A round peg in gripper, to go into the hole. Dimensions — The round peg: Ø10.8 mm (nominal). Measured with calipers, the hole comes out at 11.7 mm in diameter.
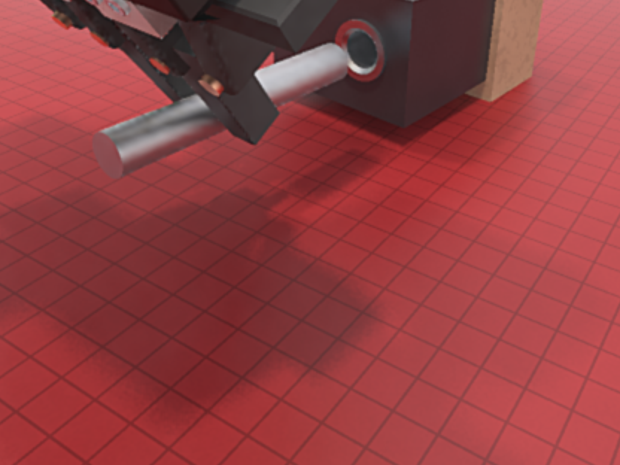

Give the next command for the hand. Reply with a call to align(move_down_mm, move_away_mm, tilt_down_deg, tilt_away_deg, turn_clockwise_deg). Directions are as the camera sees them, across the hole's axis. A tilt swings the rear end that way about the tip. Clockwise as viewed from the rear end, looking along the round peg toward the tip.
align(0.0, 0.0, 0, 0, 0)
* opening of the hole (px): [359, 51]
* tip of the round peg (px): [333, 61]
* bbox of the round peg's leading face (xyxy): [320, 43, 348, 79]
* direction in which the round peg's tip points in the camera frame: [0.61, -0.33, 0.72]
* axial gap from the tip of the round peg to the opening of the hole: 11.3 mm
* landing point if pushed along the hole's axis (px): [359, 51]
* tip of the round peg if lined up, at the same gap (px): [333, 61]
